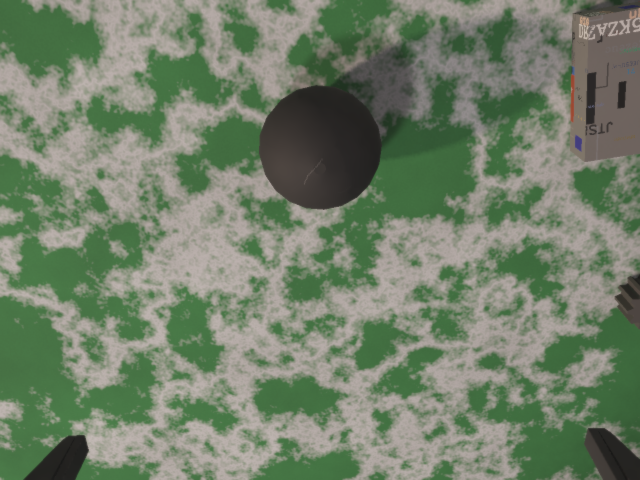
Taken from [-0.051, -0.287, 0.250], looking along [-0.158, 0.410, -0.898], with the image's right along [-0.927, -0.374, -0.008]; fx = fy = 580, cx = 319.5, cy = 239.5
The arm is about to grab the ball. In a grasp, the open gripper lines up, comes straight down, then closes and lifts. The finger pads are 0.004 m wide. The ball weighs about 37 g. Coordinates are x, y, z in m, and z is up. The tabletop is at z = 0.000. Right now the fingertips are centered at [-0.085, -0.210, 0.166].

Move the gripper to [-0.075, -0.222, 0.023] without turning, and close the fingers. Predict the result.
It's held firmly, and lifts cleanly.

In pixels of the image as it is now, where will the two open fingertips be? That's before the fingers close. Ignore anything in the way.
[200, 149] and [440, 143]

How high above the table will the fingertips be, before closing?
0.023 m

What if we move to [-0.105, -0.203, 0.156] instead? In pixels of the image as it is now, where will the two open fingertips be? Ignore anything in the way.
[187, 454] and [627, 448]

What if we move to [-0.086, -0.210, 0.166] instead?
[96, 444] and [592, 437]
